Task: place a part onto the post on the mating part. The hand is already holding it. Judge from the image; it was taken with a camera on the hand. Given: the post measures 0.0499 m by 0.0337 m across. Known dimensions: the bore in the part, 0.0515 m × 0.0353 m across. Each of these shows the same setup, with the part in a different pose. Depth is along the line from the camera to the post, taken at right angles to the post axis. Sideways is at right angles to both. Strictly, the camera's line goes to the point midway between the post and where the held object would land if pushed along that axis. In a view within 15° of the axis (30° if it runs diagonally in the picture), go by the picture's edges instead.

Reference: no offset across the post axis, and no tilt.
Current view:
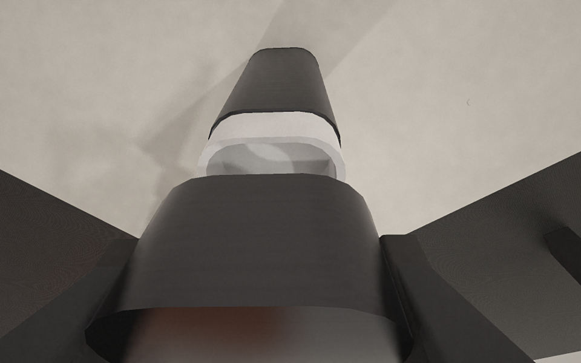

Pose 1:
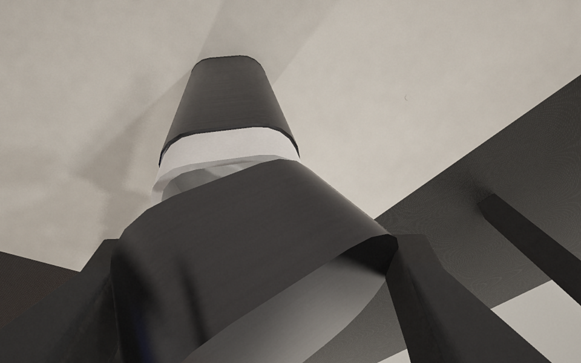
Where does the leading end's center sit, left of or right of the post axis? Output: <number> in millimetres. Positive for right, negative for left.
-0.6
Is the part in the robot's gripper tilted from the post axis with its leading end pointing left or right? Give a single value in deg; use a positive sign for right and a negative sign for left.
-22
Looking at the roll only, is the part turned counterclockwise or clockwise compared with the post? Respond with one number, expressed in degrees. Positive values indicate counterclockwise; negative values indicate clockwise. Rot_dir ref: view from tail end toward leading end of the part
0

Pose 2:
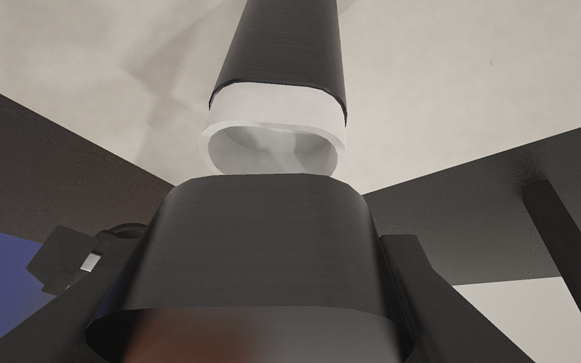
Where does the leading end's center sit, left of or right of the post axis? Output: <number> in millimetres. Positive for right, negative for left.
0.7
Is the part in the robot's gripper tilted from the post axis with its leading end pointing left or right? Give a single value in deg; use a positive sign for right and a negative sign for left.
-1
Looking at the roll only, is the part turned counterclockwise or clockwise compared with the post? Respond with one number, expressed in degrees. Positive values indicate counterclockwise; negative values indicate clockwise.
5

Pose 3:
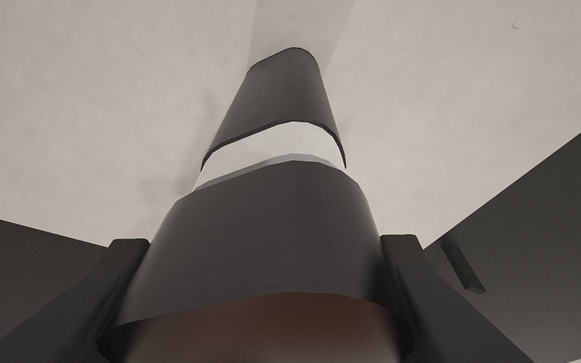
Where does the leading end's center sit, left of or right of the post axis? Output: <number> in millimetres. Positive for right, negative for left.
0.1
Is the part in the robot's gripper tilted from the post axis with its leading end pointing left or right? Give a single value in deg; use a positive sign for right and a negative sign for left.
0
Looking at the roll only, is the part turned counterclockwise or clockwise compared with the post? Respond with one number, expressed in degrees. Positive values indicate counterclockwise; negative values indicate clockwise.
0

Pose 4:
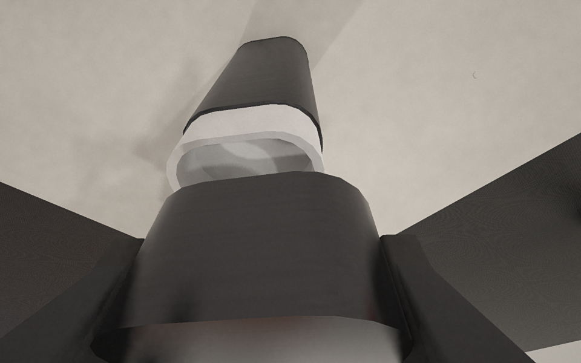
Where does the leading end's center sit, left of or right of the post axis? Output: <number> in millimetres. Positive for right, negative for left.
7.8
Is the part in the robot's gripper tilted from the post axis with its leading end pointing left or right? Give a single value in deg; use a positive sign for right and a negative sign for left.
-1
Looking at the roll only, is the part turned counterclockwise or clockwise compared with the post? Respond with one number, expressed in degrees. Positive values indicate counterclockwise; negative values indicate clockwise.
1

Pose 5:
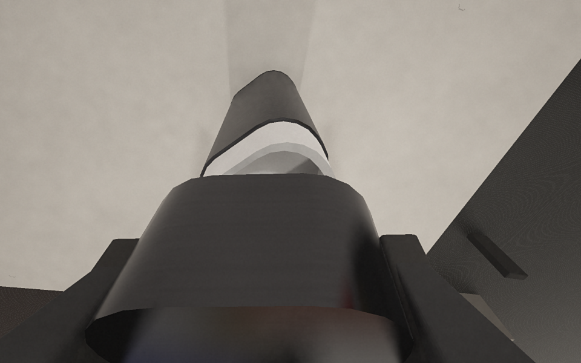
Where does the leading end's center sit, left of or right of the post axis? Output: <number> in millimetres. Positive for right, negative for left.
0.7
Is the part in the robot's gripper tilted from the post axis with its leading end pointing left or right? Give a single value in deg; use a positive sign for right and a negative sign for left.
5
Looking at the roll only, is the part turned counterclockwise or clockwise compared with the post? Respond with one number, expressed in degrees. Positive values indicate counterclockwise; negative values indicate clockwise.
-32

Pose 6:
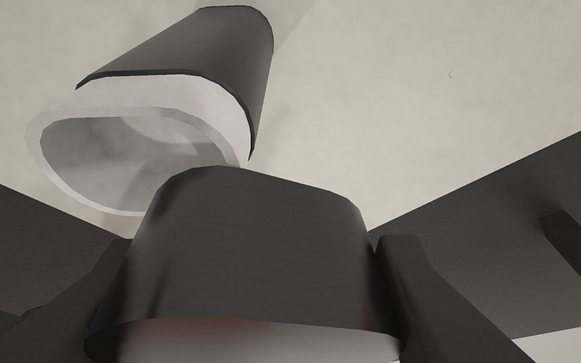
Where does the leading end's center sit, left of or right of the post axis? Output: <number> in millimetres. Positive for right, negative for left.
33.5
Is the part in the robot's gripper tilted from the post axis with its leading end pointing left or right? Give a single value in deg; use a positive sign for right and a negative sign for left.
-3
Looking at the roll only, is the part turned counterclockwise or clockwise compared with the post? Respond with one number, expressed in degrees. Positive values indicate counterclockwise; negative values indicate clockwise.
-23

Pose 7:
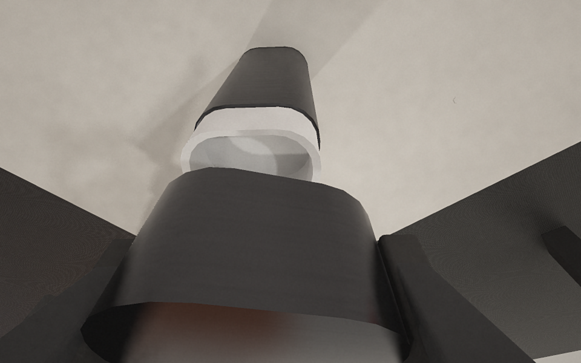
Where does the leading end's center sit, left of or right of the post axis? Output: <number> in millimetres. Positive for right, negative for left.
7.3
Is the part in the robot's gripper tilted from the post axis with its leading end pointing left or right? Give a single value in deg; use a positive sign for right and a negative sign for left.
0
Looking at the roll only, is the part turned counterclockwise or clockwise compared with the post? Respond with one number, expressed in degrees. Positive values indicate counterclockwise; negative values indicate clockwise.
-14
